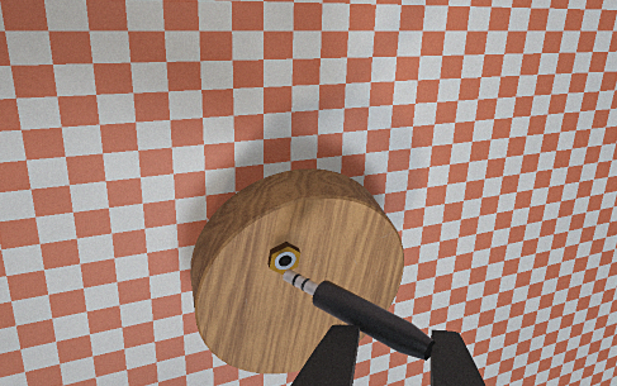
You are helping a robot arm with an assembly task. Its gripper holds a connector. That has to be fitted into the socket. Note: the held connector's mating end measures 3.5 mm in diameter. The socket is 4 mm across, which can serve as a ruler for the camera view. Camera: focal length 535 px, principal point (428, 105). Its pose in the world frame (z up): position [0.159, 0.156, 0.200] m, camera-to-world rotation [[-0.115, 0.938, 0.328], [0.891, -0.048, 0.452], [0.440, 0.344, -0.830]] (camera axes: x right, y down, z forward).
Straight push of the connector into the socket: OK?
Not yet. Swing the connector's tail end 30 deg to the left and 7 deg nearer to the camera, pivoting on its tip. Shift the connector 1.1 mm to the right. Then slide it straight in.
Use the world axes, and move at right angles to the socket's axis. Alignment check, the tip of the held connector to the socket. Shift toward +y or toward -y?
+y
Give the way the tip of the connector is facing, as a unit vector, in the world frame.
[0.05, -0.51, -0.86]
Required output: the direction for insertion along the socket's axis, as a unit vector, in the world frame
[0.00, 0.00, -1.00]
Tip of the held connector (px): (286, 274)
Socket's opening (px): (285, 260)
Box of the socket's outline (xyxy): [278, 255, 291, 266]
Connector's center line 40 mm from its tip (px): (398, 333)
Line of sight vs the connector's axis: 53 deg
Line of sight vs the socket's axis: 38 deg
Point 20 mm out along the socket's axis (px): (301, 304)
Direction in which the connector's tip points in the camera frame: [-0.84, -0.22, 0.49]
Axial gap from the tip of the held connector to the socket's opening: 6.5 mm
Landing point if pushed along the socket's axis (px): (281, 261)
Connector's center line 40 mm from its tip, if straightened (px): (324, 380)
